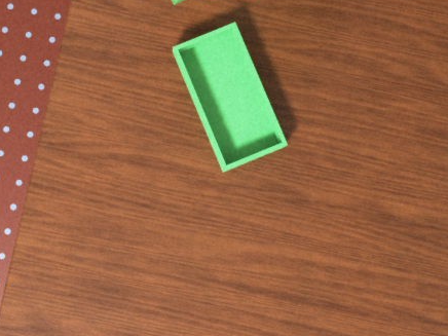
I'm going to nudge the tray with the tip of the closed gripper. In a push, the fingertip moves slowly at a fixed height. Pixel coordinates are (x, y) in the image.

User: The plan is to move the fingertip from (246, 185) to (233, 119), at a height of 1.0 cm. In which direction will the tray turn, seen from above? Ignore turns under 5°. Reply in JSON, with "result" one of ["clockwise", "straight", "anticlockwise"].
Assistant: {"result": "straight"}
